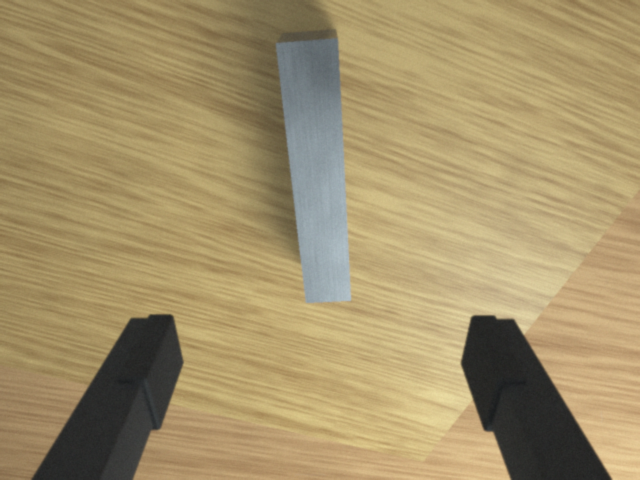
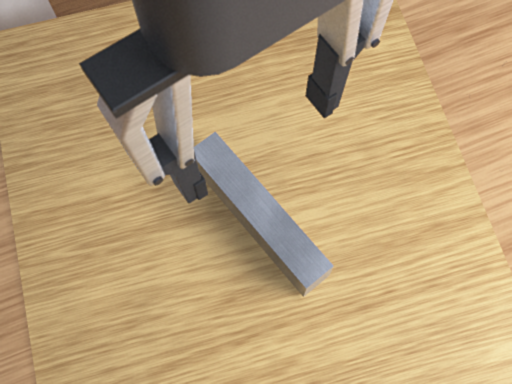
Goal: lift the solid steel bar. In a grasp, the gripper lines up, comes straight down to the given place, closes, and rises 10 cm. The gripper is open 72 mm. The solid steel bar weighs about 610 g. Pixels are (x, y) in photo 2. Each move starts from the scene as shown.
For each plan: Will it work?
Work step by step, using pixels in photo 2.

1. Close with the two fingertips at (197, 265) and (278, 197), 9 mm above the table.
Way in: clear.
The fingers overlap it by 20 mm from their tips.
Width at the pads: 22 mm
Once gripped, the pads press on it head-on.
Weight: about 610 g
Center of mass: (258, 213), 1 mm horizontally from the middle of where it's gripped
The pads can hold that.
Answer: Yes.

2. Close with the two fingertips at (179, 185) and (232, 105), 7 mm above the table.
Way in: clear.
The fingers overlap it by 21 mm from their tips.
They meet a corner or a slope.
That's too steep for friction to hold.
Answer: No.

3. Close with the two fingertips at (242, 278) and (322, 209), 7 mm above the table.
Way in: clear.
The fingers overlap it by 21 mm from their tips.
Width at the pads: 22 mm
Once gripped, the pads press on it head-on.
Weight: about 610 g
Center of mass: (258, 213), 25 mm horizontally from the middle of where it's gripped
The pads can hold that.
Answer: Yes.

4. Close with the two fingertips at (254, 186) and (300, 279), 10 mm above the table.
Way in: a finger hits the solid steel bar at (249, 170).
Answer: No.

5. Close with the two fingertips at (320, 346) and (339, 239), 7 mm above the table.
Way in: clear.
The fingers overlap it by 21 mm from their tips.
They only catch its edge, so the first finger pushes it aside.
Answer: No.

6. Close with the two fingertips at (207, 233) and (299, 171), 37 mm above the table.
Way in: clear.
Between the pads: nothing. They close 8 mm short of it.
Answer: No.

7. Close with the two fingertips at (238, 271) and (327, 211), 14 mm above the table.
Way in: clear.
The fingers overlap it by 14 mm from their tips.
Width at the pads: 23 mm
Once gripped, the pads press on it head-on.
Weight: about 610 g
Center of mass: (258, 213), 25 mm horizontally from the middle of where it's gripped
The pads can hold that.
Answer: Yes.

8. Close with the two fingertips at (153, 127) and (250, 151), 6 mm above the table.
Way in: clear.
The fingers overlap it by 22 mm from their tips.
They only catch its edge, so the first finger pushes it aside.
Answer: No.
